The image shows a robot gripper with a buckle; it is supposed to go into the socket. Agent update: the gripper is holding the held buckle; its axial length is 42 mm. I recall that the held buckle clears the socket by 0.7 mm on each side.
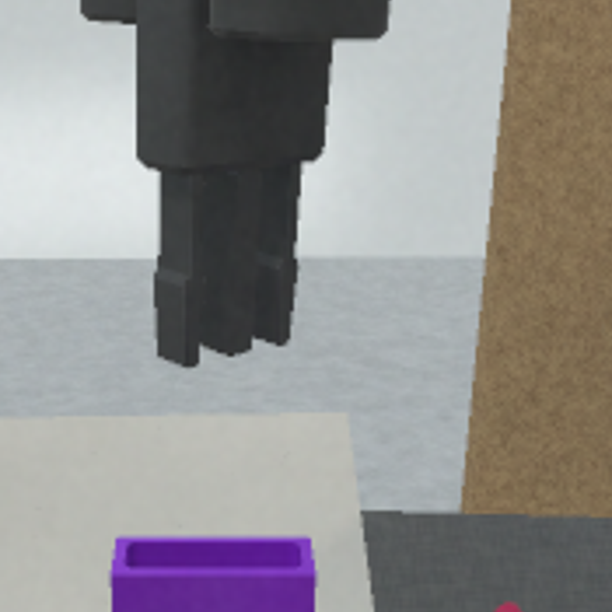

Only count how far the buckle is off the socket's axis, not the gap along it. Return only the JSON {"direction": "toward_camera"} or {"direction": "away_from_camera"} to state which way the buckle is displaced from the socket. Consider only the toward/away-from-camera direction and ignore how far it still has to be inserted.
{"direction": "away_from_camera"}
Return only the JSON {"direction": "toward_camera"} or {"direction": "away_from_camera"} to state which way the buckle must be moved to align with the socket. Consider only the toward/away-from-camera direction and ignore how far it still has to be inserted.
{"direction": "toward_camera"}
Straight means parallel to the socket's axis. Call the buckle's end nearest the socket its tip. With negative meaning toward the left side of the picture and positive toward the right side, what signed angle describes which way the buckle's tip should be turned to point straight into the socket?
+2°
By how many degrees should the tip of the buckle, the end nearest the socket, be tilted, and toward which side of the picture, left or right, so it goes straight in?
2° to the right
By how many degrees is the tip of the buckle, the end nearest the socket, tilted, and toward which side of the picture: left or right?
2° to the left
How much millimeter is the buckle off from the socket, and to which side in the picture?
1.3 mm to the right
